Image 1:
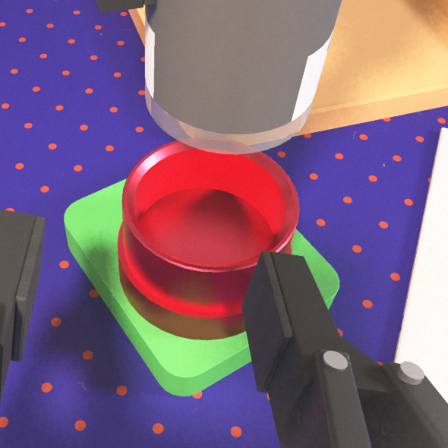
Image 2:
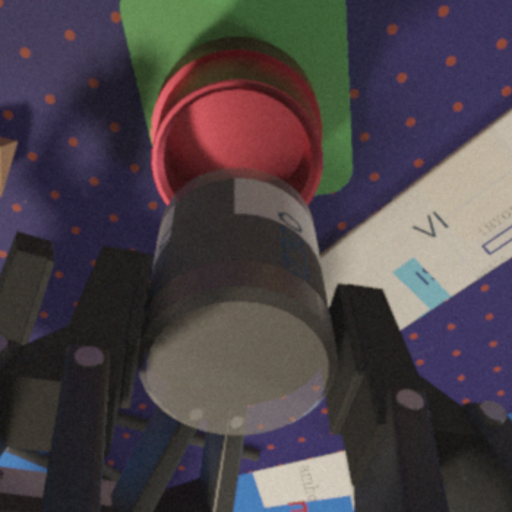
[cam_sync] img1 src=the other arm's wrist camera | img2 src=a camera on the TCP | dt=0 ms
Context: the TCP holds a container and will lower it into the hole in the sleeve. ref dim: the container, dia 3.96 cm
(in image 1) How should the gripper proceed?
It's lined up and straight, so guide it straight in.
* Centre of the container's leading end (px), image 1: (226, 102)
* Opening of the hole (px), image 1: (210, 198)
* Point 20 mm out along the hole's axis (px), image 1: (217, 148)
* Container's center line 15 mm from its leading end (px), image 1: (233, 48)
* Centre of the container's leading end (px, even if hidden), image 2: (237, 234)
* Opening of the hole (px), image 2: (237, 166)
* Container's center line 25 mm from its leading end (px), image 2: (237, 290)
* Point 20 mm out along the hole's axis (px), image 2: (237, 197)
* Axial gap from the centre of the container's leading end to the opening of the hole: 37.0 mm
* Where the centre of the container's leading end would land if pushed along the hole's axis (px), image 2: (236, 170)
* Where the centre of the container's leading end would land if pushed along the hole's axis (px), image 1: (212, 201)
